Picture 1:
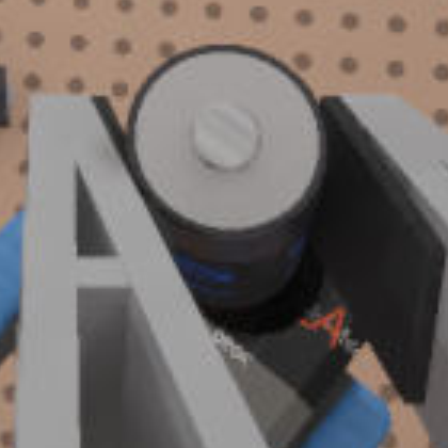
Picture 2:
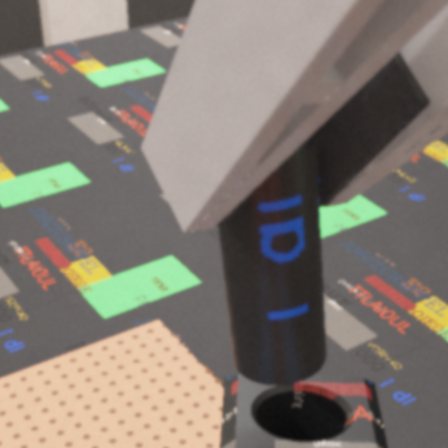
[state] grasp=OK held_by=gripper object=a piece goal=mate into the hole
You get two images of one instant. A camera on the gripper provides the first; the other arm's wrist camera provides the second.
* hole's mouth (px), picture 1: x=252, y=260
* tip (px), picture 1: x=226, y=232
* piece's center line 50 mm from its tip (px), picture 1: x=225, y=139
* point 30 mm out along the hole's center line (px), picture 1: x=311, y=218
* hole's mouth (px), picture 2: x=301, y=411
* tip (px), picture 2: x=280, y=358
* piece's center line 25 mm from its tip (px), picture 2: x=268, y=214
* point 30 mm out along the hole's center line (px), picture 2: x=314, y=240
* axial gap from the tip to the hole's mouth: 11 mm
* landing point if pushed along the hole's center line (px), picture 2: x=276, y=417
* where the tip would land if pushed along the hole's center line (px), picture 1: x=209, y=247

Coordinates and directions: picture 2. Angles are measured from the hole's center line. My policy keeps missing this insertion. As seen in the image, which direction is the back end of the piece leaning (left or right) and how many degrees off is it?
Left, 6 degrees

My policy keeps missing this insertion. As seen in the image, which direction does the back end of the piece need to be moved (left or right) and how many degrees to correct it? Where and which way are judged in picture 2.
Right, 6 degrees

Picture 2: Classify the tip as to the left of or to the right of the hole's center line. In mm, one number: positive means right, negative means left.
-4

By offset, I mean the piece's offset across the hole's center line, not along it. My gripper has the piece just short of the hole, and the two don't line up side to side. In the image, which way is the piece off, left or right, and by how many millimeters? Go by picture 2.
Left, 4 mm

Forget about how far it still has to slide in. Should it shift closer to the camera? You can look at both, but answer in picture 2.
No

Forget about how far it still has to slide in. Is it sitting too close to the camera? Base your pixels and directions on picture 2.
Yes

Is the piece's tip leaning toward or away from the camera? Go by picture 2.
It's leaning away from the camera.

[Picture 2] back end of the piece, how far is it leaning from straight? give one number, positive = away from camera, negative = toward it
-6°

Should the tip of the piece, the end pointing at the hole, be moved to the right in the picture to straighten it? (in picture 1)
No

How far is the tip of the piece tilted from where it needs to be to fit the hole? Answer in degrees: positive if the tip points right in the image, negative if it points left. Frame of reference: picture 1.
+9°
